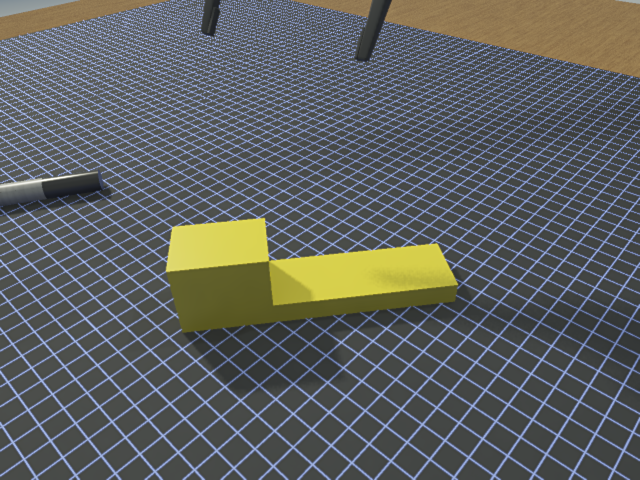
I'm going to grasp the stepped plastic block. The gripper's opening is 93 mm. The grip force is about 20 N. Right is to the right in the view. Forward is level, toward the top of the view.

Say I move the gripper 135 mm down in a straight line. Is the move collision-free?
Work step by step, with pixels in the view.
Path of the gripper's tip: [278, 46] to [292, 241]
Height above the table: 124 mm to -11 mm
After 124 mm, a finger hits the table at [237, 210].
Answer: No.
